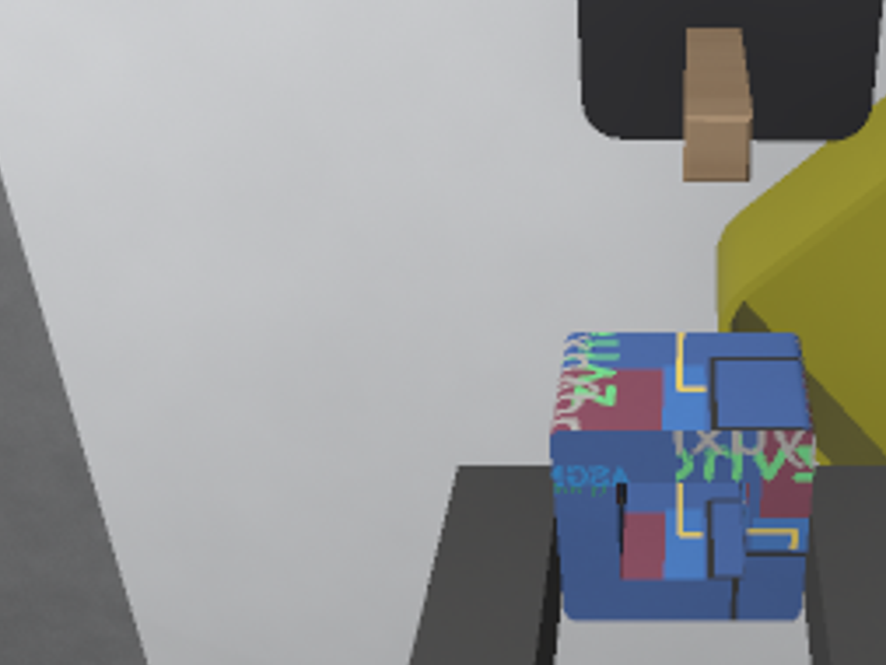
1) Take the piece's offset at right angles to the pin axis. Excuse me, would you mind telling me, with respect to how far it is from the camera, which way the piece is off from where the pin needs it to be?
Too far from the camera
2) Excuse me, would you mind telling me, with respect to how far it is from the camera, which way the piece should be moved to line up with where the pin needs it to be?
Nearer the camera
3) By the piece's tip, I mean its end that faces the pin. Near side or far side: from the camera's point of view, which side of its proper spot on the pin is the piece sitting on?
Far side
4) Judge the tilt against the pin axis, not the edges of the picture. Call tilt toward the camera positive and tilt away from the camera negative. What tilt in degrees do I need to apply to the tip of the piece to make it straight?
-3.0°
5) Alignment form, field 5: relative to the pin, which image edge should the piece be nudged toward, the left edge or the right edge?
Right edge
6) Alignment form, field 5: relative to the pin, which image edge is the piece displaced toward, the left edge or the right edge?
Left edge
